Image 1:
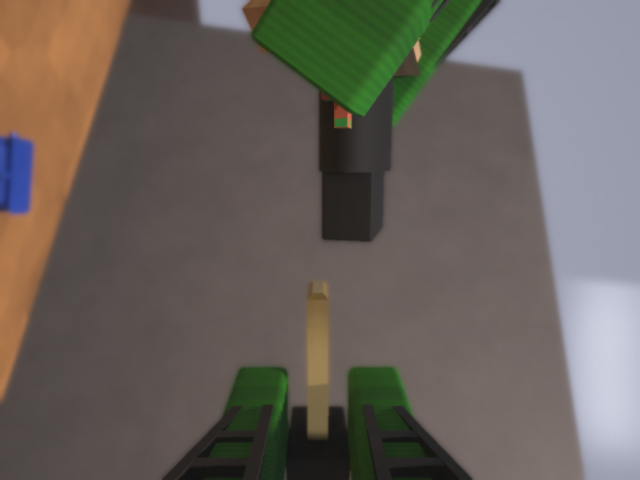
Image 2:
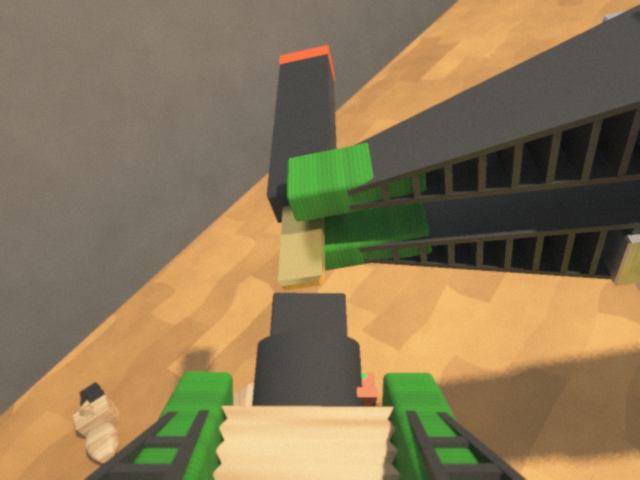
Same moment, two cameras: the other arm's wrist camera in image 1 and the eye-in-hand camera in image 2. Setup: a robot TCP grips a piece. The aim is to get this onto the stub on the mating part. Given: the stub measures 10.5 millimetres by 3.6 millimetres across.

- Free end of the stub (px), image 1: [317, 286]
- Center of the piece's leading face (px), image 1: [354, 234]
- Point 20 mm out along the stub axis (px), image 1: [317, 170]
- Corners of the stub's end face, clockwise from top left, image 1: [313, 280], [322, 280], [323, 293], [312, 293]
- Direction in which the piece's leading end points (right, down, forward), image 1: [0.00, 0.98, 0.19]
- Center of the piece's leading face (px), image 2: [309, 303]
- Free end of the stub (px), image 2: [301, 285]
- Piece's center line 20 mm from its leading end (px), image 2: [308, 393]
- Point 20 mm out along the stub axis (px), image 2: [299, 362]
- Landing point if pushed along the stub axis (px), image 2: [309, 267]
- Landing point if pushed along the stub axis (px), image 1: [353, 291]
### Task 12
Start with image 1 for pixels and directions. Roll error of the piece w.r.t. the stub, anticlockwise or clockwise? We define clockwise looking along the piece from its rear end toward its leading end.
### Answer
Clockwise
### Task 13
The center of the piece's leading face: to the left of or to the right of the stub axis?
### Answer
Right
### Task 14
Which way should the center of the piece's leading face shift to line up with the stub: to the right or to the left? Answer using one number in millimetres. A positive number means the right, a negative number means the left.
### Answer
-6
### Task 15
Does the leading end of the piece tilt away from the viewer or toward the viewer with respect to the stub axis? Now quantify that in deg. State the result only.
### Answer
0.0 degrees
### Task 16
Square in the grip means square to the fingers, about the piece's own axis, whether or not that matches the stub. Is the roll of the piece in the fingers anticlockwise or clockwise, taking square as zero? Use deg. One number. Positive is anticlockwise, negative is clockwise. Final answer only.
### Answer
0.0
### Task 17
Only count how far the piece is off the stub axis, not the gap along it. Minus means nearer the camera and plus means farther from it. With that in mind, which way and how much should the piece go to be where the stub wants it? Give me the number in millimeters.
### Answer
+3 mm
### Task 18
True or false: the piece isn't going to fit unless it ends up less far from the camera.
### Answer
False
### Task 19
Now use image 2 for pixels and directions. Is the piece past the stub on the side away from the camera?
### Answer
No
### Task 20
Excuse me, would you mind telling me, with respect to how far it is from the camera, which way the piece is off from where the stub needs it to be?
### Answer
Too near the camera
